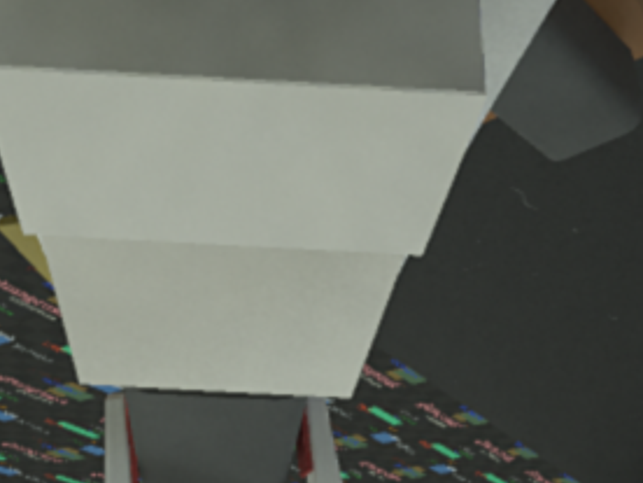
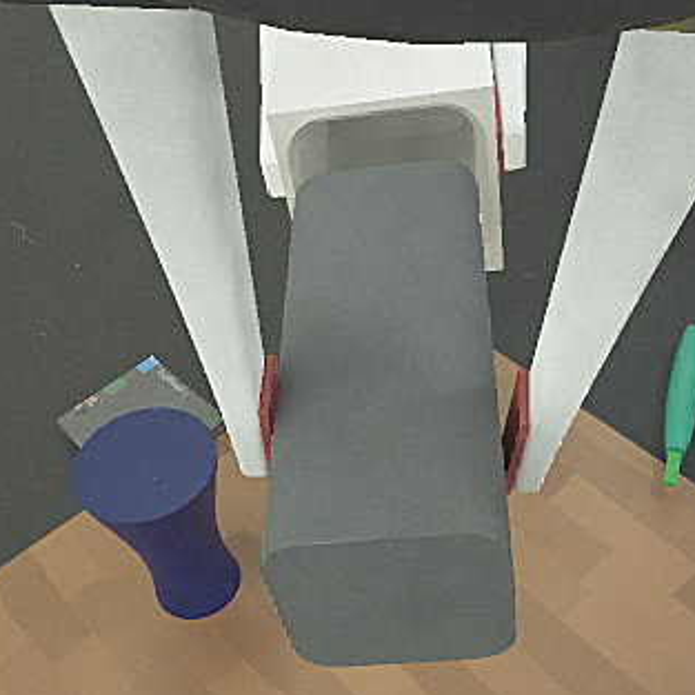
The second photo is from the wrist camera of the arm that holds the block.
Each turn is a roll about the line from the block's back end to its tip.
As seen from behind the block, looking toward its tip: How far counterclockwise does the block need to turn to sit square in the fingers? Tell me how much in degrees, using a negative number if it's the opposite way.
-9
